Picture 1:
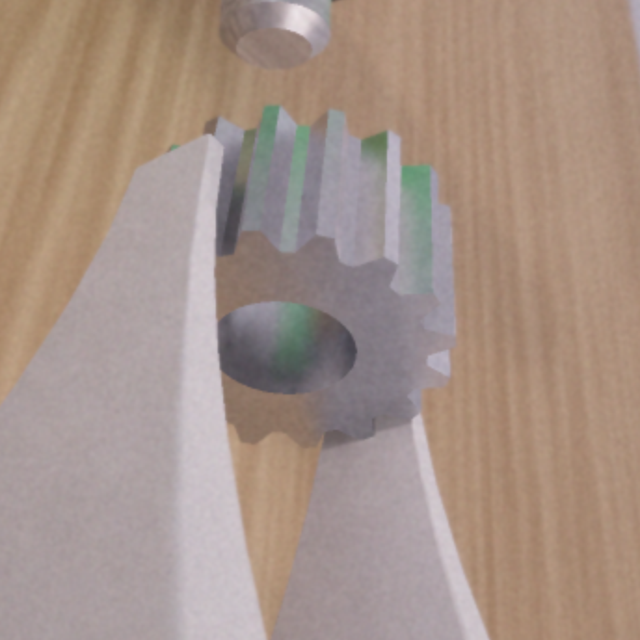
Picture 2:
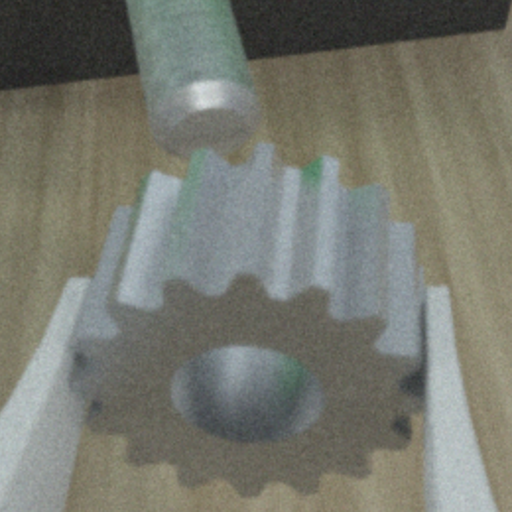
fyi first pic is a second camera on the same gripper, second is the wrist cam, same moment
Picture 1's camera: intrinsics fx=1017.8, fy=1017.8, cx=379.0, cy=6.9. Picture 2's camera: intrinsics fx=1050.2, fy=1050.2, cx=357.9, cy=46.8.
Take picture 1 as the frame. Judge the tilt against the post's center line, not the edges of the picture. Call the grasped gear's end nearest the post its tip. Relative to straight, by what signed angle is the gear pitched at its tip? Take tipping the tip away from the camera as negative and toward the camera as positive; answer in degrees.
-18°
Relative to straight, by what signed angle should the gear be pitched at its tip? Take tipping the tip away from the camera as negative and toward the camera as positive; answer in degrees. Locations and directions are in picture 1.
+18°
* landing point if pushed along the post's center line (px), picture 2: [226, 116]
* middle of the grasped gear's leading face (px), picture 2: [265, 263]
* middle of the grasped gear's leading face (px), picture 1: [298, 220]
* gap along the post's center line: 20 mm
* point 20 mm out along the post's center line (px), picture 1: [267, 219]
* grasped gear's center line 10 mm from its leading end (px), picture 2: [254, 348]
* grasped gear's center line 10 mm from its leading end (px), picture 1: [288, 303]
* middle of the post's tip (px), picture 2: [209, 134]
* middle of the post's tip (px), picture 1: [274, 49]
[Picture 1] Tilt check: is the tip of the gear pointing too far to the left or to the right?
right
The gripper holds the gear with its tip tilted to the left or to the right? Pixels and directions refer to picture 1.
The tip is tilted to the right.
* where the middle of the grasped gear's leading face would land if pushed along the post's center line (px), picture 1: [302, 51]
